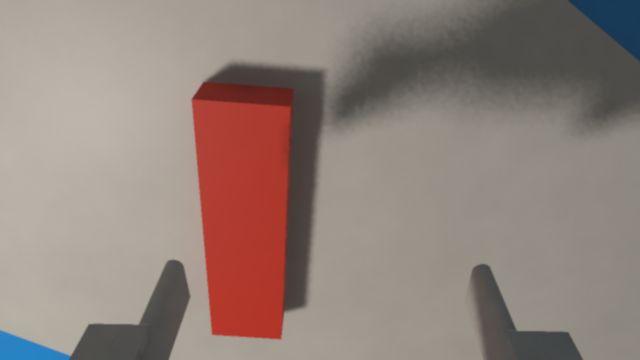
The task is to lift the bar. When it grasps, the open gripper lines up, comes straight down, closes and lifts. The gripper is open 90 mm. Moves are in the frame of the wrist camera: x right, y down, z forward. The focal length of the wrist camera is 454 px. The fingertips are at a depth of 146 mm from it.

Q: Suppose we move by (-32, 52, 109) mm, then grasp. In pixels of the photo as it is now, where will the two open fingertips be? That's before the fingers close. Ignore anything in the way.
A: (188, 329) and (347, 332)

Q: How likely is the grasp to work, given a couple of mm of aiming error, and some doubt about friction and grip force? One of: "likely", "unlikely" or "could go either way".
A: unlikely

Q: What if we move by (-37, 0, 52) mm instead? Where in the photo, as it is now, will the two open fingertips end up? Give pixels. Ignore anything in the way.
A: (138, 253) and (344, 256)

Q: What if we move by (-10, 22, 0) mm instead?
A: (155, 349) and (435, 354)
